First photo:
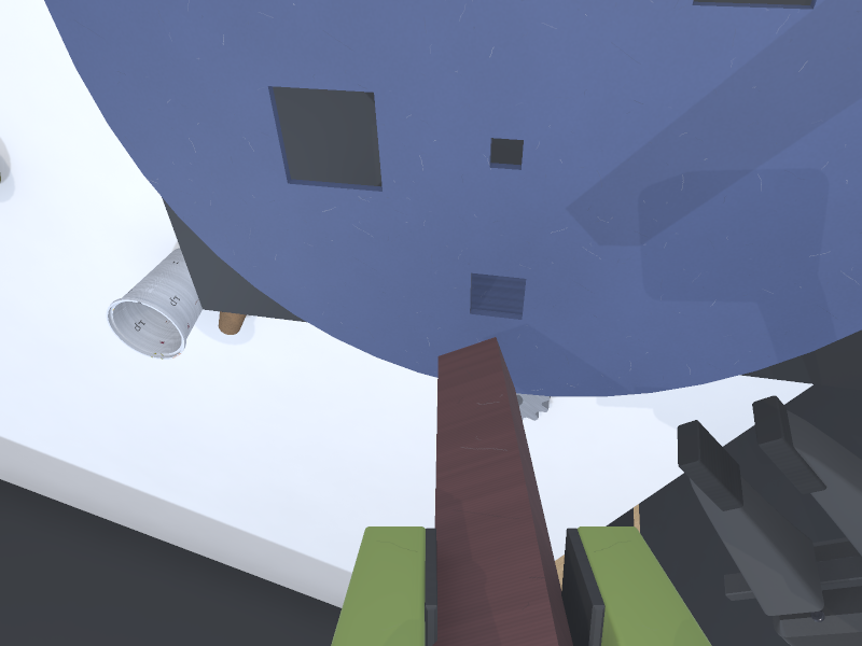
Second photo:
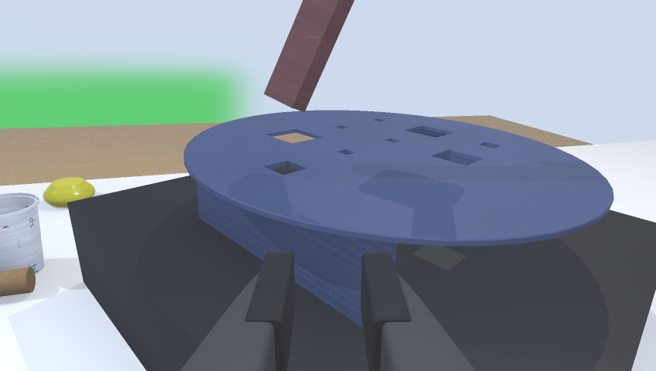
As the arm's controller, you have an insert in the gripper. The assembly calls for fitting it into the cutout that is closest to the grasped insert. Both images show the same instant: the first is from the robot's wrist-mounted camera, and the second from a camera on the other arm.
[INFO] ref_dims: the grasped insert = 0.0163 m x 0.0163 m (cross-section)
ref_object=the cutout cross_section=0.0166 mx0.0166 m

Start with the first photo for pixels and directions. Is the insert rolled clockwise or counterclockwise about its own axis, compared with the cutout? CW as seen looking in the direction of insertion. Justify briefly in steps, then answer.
Across its tip, its midline runs from [448, 381] to [505, 363]
Matched to the cutout, that would run from [446, 371] to [507, 373]
So it's rolled about 22° counterclockwise
Answer: Counterclockwise

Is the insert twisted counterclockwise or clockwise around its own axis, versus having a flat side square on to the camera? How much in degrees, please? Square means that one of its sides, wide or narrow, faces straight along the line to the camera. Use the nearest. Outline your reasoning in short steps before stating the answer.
Across its tip, its midline runs from [448, 381] to [505, 363]
Square to the camera, that would run from [447, 375] to [507, 369]
So it's rolled about 13° counterclockwise
Answer: Counterclockwise, 13 degrees

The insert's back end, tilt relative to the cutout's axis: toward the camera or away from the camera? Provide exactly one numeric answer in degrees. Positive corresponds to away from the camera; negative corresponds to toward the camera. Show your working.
If it were straight, the insert would be seen about 48° from end-on
It's seen about 26° from end-on
Its back end leans 48 - 26 = 22° toward the camera, so its tip points away from the camera
Answer: -22

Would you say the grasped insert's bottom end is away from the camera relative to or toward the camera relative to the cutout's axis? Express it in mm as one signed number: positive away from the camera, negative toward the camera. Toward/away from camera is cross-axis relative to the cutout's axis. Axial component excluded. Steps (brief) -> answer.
The first photo: tip at [476, 372], cutout at [497, 297]
The second photo: tip at [284, 103], cutout at [285, 167]
Let g be the gap along the axis, d the offset away from the first photo's camera, and s the offset to the right in the first photo
s ≈ -1.6 mm
In the first photo it looks 21.0 mm out along the axis: 0.65 g + 0.76 d = 21.0
In the second photo it looks 31.6 mm out along the axis: 0.95 g - 0.18 d - 0.27 s = 31.6
Solving: g = 32.7 mm, d = -0.4 mm
Answer: -0.4

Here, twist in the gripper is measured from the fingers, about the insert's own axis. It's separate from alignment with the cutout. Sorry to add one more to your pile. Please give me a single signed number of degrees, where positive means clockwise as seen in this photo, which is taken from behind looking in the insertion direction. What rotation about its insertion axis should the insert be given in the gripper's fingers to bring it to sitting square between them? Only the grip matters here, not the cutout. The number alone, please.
21

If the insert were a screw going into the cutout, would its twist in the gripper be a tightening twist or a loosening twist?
It would be a loosening twist of 21 degrees.

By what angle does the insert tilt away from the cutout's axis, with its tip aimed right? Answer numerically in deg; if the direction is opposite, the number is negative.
-8

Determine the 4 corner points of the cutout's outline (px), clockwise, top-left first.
[470, 273], [526, 278], [521, 319], [469, 313]

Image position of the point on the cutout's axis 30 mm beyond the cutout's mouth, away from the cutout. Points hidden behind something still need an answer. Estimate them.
[483, 366]

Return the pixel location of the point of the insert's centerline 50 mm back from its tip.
[489, 485]

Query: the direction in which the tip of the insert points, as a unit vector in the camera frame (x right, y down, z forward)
[0.02, -0.37, 0.93]

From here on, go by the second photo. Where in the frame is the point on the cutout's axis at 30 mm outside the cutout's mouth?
[285, 109]

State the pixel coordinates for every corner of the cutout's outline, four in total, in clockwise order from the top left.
[262, 166], [287, 160], [307, 168], [283, 175]

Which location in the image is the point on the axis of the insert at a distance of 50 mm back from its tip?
[327, 4]

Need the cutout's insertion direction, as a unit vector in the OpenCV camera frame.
[-0.05, 0.93, 0.36]

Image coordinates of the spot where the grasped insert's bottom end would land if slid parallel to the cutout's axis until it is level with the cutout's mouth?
[284, 166]

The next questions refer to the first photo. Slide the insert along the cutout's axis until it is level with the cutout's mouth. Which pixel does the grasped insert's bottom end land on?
[492, 295]

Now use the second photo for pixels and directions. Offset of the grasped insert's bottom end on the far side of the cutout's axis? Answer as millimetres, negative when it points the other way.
1.5

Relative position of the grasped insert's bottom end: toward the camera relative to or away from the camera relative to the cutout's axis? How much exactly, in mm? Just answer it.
Away, 1.5 mm
